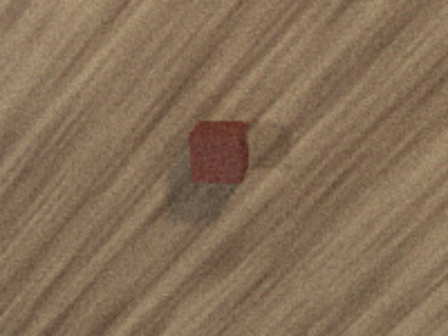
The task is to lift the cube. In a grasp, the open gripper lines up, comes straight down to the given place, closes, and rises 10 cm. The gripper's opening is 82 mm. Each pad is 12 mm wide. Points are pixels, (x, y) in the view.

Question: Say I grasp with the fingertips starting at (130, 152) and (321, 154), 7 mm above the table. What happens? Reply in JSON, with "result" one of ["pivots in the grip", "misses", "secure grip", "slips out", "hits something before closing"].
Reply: {"result": "secure grip"}
